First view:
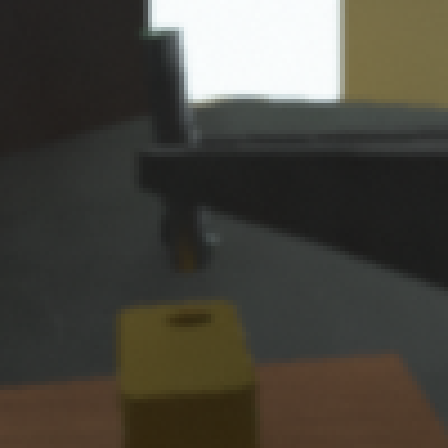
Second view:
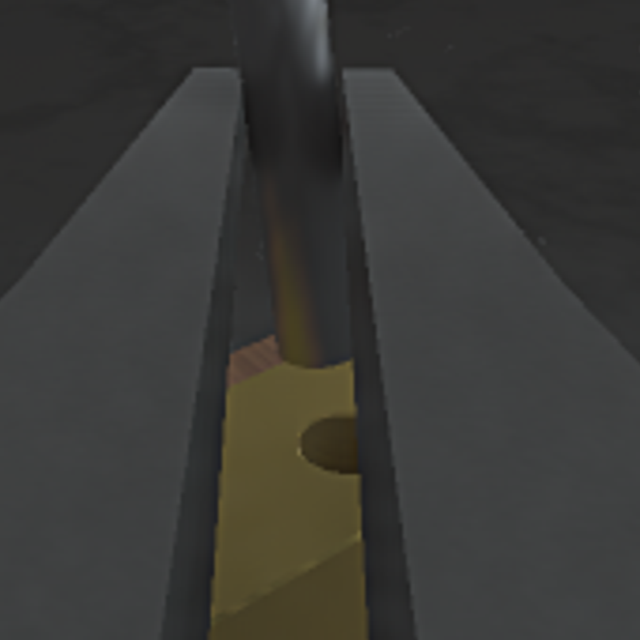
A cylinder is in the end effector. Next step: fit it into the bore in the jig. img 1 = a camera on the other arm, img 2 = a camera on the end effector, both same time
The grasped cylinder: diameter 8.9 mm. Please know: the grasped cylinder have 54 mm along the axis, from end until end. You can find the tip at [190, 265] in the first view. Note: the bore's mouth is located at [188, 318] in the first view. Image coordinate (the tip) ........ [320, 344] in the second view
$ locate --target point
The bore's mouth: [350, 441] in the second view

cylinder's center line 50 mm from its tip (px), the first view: [164, 49]
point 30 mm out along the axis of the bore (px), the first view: [181, 193]
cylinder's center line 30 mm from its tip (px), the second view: [285, 64]
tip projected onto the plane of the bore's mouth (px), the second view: [318, 465]
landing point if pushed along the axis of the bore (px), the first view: [193, 325]
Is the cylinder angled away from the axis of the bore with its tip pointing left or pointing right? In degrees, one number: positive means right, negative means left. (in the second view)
7
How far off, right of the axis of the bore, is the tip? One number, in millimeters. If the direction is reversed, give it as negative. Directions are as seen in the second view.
-3.3
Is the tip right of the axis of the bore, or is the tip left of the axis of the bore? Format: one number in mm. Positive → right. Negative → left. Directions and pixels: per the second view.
-3.3
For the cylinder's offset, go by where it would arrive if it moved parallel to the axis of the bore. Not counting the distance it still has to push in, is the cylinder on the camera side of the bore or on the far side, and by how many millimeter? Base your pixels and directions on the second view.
On the camera side, 4.5 mm.
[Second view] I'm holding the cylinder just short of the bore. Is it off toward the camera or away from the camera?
It's off toward the camera.
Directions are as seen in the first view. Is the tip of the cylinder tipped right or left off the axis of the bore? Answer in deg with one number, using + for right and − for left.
4
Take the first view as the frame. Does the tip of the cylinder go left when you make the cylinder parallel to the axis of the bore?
yes
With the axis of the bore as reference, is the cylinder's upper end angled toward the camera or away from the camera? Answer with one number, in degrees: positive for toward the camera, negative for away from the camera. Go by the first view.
6
